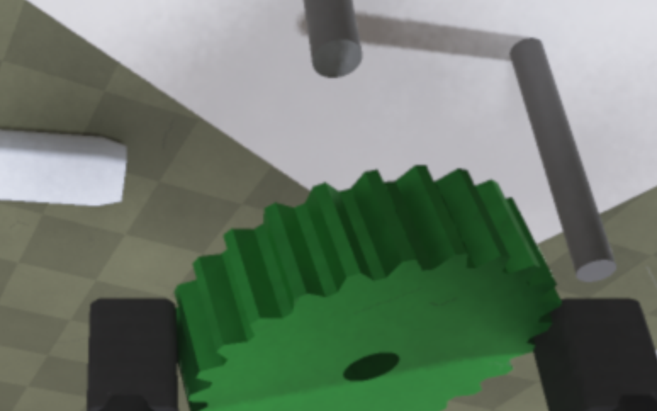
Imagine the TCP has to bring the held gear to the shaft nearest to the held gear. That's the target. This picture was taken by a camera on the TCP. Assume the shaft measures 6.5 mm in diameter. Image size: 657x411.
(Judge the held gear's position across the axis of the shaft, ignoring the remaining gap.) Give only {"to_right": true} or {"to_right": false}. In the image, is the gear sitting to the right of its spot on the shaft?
{"to_right": false}
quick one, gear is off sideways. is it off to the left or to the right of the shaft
to the left
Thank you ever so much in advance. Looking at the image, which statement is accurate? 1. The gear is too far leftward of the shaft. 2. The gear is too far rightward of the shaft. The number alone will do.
1
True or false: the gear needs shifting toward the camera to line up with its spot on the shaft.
True
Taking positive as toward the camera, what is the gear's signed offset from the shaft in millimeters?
-9.7 mm
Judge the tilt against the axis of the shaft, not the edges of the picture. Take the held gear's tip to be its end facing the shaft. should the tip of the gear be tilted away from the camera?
yes
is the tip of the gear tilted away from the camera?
no
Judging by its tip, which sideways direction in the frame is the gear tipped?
Left
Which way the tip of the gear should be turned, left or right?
It should be turned to the right.
